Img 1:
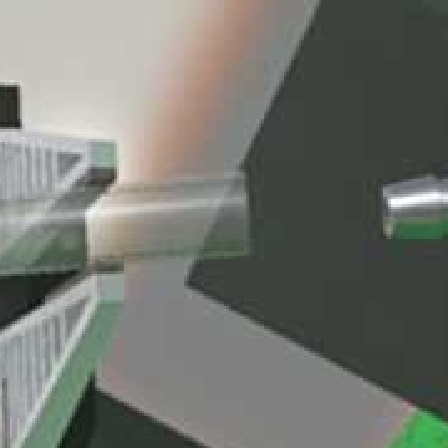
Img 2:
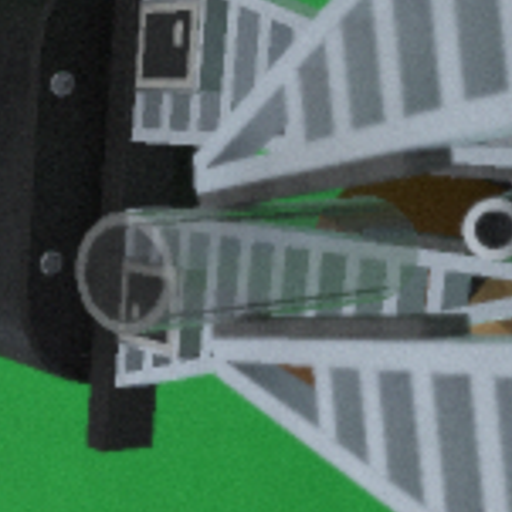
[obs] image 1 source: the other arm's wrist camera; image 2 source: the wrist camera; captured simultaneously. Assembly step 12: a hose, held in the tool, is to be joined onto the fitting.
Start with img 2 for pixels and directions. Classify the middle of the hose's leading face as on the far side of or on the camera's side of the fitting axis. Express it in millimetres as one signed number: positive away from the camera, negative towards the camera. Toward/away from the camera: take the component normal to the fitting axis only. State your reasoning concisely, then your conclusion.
Img 2: leading end at (367, 249), fitting at (494, 229)
Img 1: leading end at (248, 212), fitting at (387, 211)
Let g be the gap along the axis, d the offset away from img 2's camera, and s the offset downward in img 2
s ≈ 0.9 mm
In img 2 it looks 12.4 mm out along the axis: 0.46 g + 0.89 d - 0.01 s = 12.4
In img 1 it looks 19.5 mm out along the axis: 0.99 g - 0.15 d + 0.03 s = 19.5
Solving: g = 20.2 mm, d = 3.5 mm
=> +3.5
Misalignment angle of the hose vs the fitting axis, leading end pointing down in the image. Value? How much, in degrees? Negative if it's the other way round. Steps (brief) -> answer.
Leading end at (367, 249)
30 mm back along its center line: (192, 267)
If it were straight, that would be at (195, 266)
The difference has a component of 0.2 px down in the image
At about 9.72 px/mm, that's 0.2 / 9.72 = 0.0 mm
Its rear end leans asin(0.0 / 30) = 0° that way
=> 0
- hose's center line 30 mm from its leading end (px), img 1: (47, 230)
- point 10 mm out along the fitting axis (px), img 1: (318, 217)
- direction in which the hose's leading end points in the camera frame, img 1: [0.99, -0.08, -0.11]
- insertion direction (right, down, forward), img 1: [0.99, -0.09, -0.12]
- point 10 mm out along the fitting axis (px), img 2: (448, 233)
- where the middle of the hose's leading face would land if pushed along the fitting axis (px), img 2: (465, 240)
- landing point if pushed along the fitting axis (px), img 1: (389, 200)
